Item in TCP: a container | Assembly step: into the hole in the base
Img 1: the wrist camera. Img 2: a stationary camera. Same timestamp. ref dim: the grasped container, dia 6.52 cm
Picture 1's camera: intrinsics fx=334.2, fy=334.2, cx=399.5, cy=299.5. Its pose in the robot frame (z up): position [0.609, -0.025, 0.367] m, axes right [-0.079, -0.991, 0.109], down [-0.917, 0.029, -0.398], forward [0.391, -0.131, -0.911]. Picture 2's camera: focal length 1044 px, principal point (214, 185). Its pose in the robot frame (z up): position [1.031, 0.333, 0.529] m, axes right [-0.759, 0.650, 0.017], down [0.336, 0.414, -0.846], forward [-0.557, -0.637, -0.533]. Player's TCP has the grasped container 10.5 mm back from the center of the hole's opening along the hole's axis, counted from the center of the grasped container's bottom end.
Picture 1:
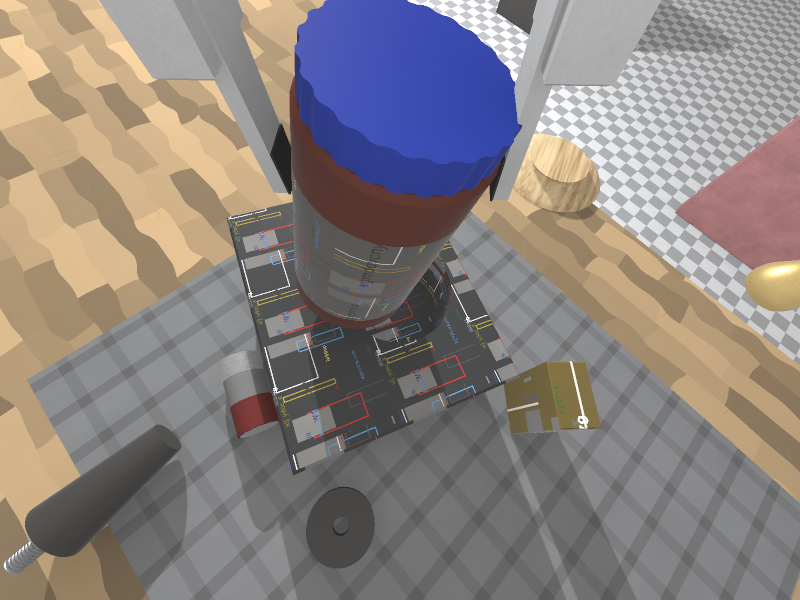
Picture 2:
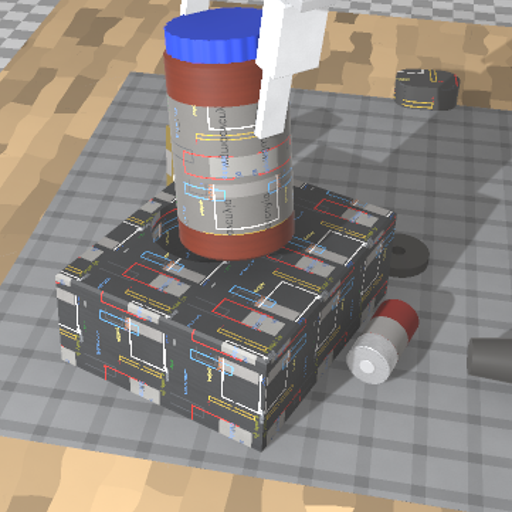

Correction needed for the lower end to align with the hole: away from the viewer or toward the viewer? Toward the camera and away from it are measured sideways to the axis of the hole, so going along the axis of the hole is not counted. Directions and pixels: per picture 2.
Away

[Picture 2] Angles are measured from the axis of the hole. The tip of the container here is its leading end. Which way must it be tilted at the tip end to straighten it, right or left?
left

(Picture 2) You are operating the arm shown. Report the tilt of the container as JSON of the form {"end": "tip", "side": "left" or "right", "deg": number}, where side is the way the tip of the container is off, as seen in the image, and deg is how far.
{"end": "tip", "side": "right", "deg": 5}

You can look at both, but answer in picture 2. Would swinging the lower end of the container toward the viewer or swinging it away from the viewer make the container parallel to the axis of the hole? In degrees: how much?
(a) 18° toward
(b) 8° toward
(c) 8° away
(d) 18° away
c

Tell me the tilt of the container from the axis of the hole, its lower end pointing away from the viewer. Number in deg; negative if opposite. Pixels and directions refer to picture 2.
-8
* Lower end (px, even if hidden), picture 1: (353, 277)
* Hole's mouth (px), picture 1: (396, 288)
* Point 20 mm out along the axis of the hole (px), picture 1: (400, 273)
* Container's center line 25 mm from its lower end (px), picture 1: (359, 256)
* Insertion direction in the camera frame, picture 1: [-0.11, 0.40, 0.91]
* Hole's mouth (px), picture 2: (210, 227)
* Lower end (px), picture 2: (237, 234)
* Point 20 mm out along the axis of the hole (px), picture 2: (210, 199)
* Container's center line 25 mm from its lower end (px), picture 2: (234, 195)
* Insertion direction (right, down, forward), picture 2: [-0.02, 0.85, 0.53]
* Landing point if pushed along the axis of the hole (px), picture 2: (236, 249)
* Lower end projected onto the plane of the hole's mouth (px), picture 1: (353, 284)

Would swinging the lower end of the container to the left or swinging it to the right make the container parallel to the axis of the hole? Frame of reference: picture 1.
Right
